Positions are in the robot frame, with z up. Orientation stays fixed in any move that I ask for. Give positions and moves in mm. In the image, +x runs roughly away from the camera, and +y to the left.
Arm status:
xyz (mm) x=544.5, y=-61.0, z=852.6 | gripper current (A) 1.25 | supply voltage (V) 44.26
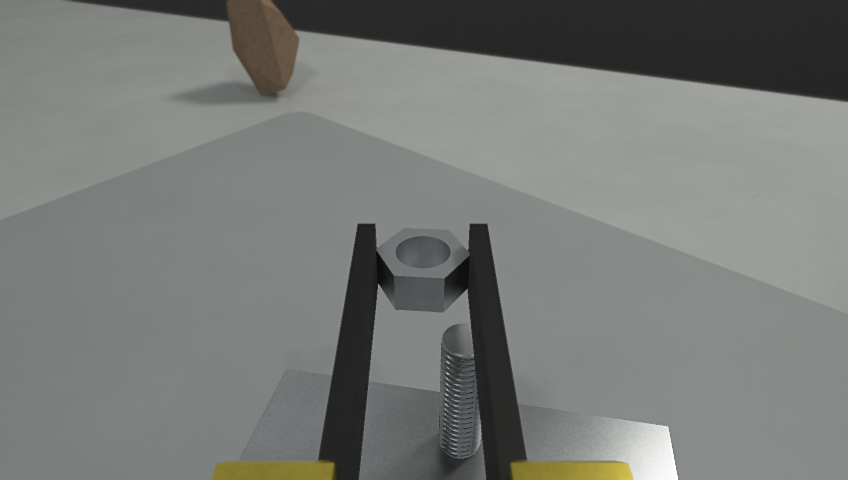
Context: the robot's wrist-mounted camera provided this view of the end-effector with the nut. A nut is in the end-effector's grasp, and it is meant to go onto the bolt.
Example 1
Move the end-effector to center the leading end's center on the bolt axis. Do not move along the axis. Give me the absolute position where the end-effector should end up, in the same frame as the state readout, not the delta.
x=538.4, y=-69.6, z=852.6
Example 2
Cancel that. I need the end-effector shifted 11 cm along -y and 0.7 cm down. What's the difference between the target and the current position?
x=0.0, y=-110.0, z=-7.0
